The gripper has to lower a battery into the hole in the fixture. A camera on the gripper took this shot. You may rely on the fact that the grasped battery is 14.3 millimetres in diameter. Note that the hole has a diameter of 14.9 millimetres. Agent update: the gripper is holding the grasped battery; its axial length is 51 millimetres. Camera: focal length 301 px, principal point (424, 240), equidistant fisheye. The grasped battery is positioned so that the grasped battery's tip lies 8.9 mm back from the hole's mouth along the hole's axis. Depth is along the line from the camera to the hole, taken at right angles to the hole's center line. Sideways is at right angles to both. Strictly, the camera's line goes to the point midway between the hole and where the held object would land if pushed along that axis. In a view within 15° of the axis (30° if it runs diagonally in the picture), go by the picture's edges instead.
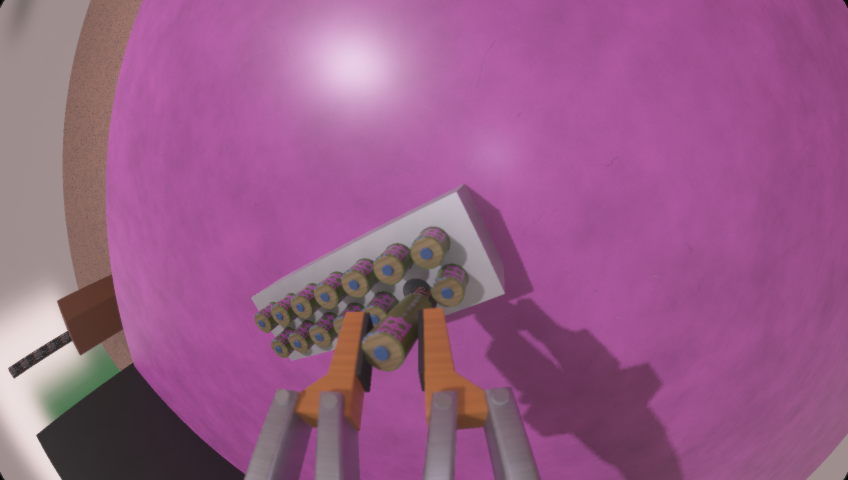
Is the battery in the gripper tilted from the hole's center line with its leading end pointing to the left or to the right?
Right
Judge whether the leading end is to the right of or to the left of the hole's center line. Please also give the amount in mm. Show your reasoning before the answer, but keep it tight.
Leading end at (421, 301), hole at (417, 292)
Gap along the axis ≈ 8.9 mm
Pushed straight in, it lands at (426, 293)
Its miss has a component of 8.1 px to the right
Scale that way ≈ 2.06 px/mm
Offset = 8.1 / 2.06 = 3.9 mm
Final answer: 3.9 mm right
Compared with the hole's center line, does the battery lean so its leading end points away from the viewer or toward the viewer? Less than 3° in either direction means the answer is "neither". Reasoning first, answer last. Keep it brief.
If it were straight, the battery would be seen about 31° from end-on
It's seen about 24° from end-on
Its rear end leans 31 - 24 = 7° toward the viewer, so its leading end points away from the viewer
Final answer: Away
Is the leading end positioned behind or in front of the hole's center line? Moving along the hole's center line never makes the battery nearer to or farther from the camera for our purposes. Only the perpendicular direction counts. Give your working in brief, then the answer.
Leading end at (421, 301), hole at (417, 292)
Gap along the axis ≈ 8.9 mm
Pushed straight in, it lands at (426, 293)
Its miss has a component of 3.5 px toward the viewer
Scale that way ≈ 1.78 px/mm
Offset = 3.5 / 1.78 = 2.0 mm
Final answer: In front
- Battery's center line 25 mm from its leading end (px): (405, 322)
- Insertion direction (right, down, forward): [0.23, -0.28, 0.93]
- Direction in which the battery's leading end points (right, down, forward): [0.24, -0.13, 0.96]
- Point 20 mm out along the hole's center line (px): (405, 312)
